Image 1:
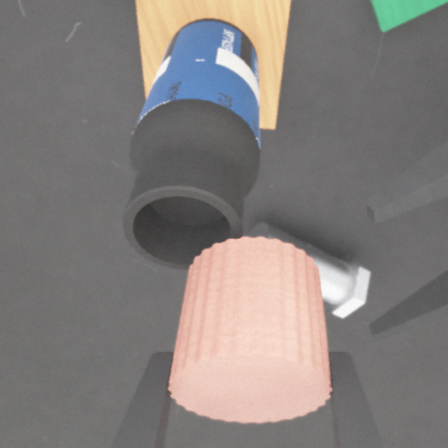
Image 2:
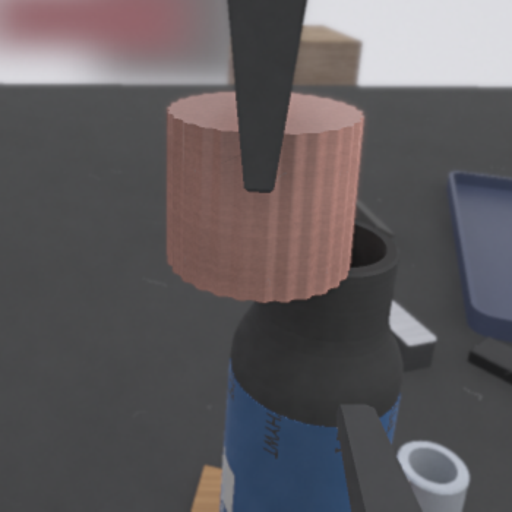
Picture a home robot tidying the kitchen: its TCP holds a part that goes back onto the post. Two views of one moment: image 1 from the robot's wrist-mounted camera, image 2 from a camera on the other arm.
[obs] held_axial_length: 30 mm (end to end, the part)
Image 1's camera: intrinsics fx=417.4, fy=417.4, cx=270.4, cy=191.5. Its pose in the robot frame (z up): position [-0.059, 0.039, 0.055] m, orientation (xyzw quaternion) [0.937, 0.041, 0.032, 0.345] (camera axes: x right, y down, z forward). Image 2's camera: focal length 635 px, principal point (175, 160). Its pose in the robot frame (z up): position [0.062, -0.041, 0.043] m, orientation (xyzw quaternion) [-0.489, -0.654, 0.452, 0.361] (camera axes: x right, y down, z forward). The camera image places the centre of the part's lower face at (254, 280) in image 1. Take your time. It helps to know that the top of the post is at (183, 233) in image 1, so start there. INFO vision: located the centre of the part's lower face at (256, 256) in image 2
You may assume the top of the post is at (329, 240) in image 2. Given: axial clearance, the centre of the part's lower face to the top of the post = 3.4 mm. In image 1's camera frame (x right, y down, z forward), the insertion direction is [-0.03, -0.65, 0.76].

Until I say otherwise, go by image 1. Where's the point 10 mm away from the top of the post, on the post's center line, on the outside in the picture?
(177, 263)
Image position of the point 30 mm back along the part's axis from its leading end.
(250, 392)
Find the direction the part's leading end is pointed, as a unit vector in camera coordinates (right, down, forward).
[0.00, -0.67, 0.74]
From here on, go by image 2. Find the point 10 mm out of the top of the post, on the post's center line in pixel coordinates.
(334, 199)
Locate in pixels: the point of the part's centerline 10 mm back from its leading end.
(258, 210)
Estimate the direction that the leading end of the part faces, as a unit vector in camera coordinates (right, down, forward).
[-0.01, 0.95, 0.30]
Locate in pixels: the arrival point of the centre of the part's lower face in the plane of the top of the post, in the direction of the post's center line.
(255, 271)
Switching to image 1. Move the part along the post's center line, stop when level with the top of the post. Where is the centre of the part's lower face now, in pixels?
(254, 270)
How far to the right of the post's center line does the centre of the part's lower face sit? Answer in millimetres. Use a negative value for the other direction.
+19.8
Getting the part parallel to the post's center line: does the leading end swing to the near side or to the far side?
far side
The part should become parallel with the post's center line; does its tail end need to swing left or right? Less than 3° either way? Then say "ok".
ok
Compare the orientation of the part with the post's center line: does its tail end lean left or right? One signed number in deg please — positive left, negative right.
+2
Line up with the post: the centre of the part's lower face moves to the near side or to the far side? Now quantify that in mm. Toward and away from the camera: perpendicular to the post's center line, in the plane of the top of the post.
near side, 13.2 mm
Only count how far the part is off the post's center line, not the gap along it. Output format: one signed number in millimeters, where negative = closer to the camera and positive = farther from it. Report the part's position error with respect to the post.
13.2
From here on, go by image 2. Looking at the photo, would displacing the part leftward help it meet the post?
No
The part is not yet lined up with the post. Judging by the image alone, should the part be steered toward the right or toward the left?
Toward the right
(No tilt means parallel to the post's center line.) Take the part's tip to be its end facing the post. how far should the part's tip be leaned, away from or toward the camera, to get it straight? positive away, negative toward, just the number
+2°
